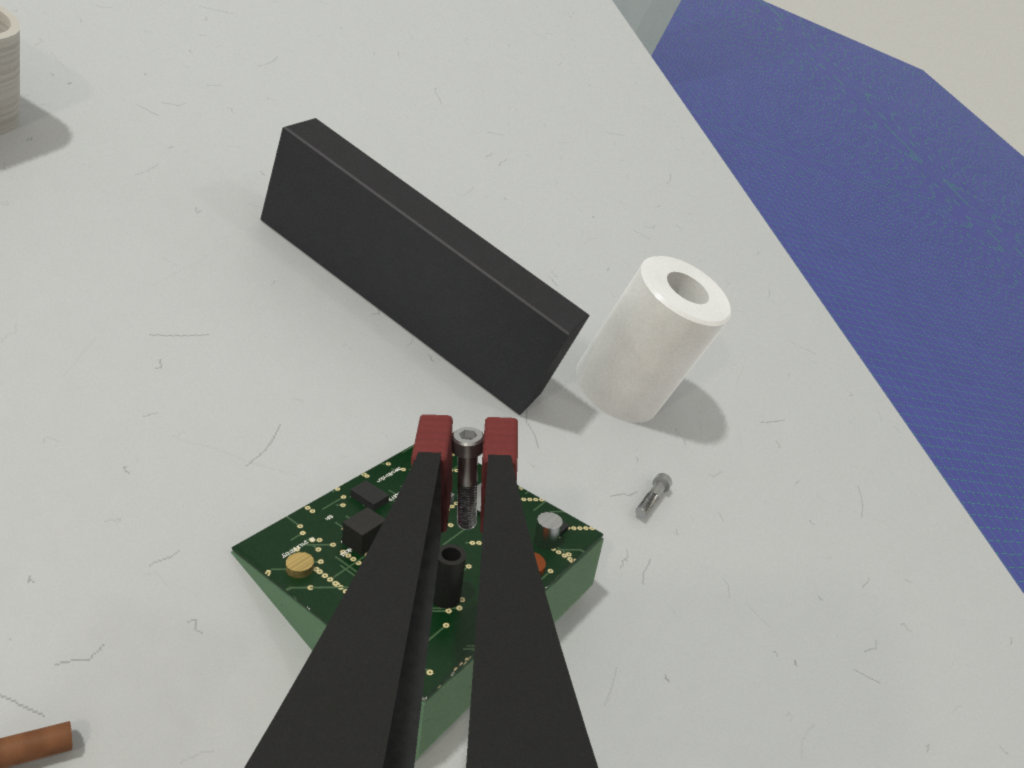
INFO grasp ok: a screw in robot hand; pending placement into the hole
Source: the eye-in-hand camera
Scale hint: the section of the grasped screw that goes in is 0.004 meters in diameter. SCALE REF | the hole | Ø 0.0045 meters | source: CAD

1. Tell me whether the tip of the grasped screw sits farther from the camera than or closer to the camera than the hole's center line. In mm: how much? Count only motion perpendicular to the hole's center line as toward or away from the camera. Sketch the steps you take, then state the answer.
Tip at [466, 523], hole at [451, 554]
Gap along the axis ≈ 21.6 mm
Pushed straight in, it lands at [456, 601]
Its miss has a component of 46.2 px closer to the camera
Scale that way ≈ 3.23 px/mm
Offset = 46.2 / 3.23 = 14.3 mm
Final answer: closer, 14.3 mm
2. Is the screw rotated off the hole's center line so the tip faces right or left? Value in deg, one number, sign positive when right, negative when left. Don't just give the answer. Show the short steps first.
Tip at [466, 523]
20 mm back along its center line: [467, 441]
If it were straight, that would be at [477, 441]
The difference has a component of 9.2 px left
At about 5.3 px/mm, that's 9.2 / 5.3 = 1.7 mm
Its back end leans asin(1.7 / 20) = 5° that way, so its tip points right
Final answer: 5
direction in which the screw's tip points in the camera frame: [-0.04, 0.87, 0.49]
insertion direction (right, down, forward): [-0.13, 0.86, 0.49]
